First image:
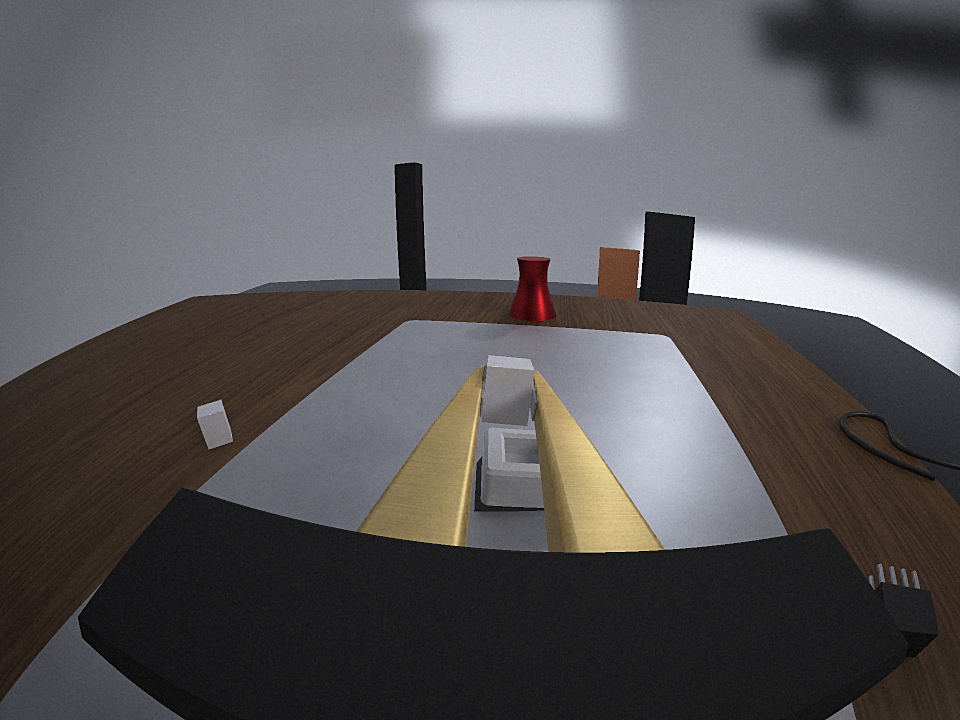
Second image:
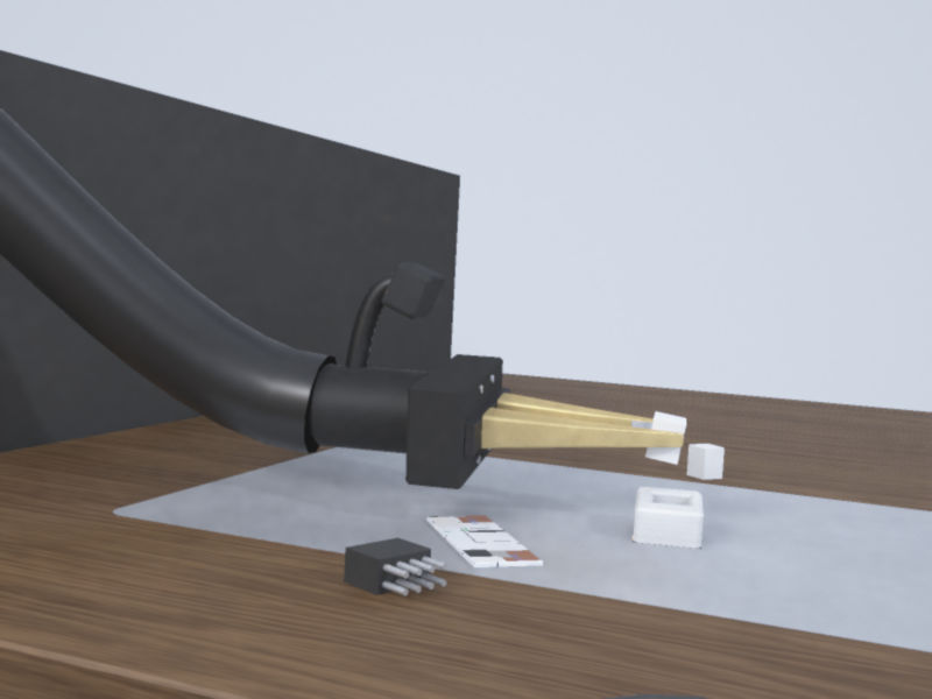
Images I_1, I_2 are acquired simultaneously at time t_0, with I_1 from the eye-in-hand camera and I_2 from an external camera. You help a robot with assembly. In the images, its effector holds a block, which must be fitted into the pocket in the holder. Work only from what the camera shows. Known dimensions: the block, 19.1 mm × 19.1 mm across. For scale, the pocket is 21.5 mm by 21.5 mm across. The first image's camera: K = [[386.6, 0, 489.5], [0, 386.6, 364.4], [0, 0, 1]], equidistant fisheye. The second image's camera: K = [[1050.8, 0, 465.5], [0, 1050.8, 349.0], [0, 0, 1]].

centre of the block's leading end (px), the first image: (504, 415)
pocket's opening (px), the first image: (527, 447)
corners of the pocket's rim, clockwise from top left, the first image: (504, 434), (546, 437), (551, 462), (505, 459)
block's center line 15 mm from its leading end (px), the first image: (507, 383)
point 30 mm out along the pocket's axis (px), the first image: (535, 393)
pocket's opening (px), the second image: (671, 498)
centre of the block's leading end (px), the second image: (661, 456)
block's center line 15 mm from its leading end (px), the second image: (667, 433)
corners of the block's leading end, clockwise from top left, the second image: (647, 449), (677, 456), (677, 464), (645, 457)
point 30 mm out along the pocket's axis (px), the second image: (674, 449)
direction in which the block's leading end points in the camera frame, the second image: [-0.17, 0.96, 0.20]
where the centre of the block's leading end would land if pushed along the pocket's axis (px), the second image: (659, 490)
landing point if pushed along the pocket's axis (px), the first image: (499, 454)

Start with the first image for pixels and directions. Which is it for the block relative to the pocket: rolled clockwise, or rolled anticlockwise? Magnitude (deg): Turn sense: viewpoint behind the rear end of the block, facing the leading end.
2° clockwise

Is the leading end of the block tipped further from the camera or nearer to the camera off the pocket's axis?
nearer

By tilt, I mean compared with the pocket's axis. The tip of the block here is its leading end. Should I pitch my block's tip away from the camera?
Yes.

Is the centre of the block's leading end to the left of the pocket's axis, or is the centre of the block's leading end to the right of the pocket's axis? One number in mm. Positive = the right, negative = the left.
-12.6

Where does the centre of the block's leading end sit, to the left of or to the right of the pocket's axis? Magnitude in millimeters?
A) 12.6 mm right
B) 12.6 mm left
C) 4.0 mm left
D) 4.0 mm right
B

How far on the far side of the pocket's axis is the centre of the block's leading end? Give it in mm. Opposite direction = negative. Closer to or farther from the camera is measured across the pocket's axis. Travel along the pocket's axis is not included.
-8.8
